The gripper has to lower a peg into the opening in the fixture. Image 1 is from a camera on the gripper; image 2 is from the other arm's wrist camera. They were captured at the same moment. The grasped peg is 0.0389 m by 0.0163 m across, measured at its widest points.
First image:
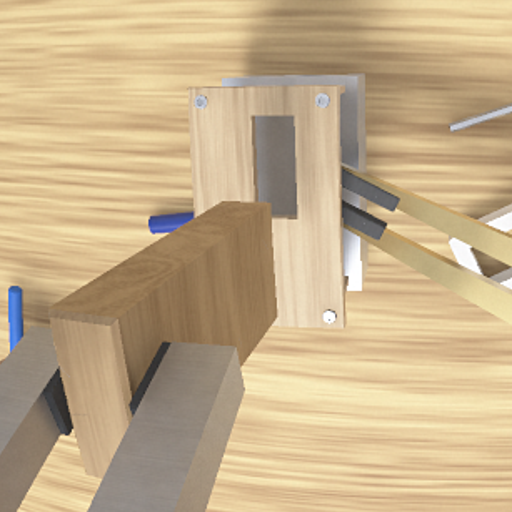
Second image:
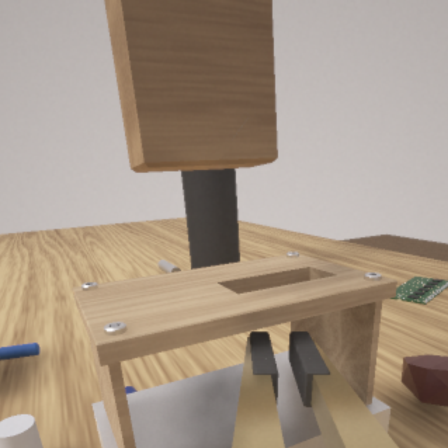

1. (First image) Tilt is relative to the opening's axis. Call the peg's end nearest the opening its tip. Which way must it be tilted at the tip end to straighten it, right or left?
left

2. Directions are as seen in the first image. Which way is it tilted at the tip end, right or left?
right

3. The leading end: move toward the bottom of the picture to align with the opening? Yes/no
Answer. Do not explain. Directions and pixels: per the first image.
no
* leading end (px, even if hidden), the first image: (251, 258)
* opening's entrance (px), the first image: (274, 167)
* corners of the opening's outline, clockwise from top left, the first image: (251, 115), (294, 115), (297, 219), (255, 218)
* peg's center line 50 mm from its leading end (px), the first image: (189, 317)
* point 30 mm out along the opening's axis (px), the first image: (253, 183)
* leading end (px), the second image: (205, 167)
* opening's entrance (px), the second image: (277, 278)
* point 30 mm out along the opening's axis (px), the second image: (277, 186)
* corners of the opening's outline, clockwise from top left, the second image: (216, 282), (309, 266), (338, 275), (238, 294)
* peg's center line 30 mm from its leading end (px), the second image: (193, 42)
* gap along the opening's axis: 36 mm
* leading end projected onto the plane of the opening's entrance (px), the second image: (214, 290)
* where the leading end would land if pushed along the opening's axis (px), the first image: (276, 229)
